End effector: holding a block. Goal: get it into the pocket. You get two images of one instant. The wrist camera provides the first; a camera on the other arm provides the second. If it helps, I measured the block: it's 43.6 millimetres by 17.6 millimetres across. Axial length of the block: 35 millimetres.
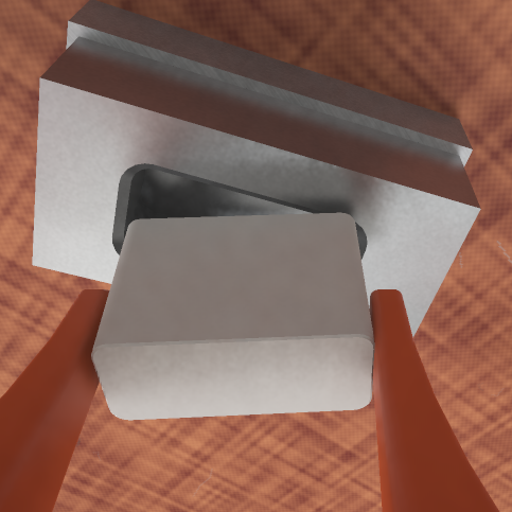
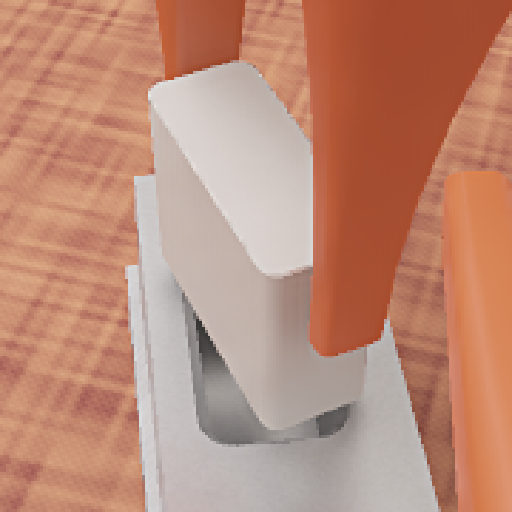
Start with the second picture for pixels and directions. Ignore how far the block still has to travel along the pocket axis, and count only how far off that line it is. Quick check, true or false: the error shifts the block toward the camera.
True
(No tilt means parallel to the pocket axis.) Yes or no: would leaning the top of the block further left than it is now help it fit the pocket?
no
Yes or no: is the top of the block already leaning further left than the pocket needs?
yes
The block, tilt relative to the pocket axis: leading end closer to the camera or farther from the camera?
farther
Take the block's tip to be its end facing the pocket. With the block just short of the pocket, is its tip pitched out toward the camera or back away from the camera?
Back away from the camera
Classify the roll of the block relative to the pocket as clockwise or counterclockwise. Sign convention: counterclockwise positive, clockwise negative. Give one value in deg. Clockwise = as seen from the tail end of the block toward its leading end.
18
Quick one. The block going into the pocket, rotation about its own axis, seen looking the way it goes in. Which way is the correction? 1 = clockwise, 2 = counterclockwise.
1
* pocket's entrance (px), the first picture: (240, 243)
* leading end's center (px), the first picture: (245, 252)
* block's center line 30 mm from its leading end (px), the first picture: (239, 359)
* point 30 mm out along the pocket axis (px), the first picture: (225, 338)
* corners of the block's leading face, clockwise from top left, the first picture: (124, 218), (355, 211), (353, 283), (142, 291)
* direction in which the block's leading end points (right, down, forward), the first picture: [-0.06, -0.69, 0.72]
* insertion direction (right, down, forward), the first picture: [-0.02, -0.65, 0.76]
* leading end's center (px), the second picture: (259, 318)
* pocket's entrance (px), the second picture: (258, 325)
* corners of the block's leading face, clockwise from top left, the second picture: (156, 247), (251, 215), (371, 395), (268, 436)
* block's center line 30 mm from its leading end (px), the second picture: (257, 184)
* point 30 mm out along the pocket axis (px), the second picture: (263, 185)
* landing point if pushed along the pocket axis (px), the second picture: (258, 330)
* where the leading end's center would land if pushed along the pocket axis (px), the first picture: (246, 245)
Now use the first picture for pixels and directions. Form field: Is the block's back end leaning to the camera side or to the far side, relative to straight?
The back end leans 3° to the far side.
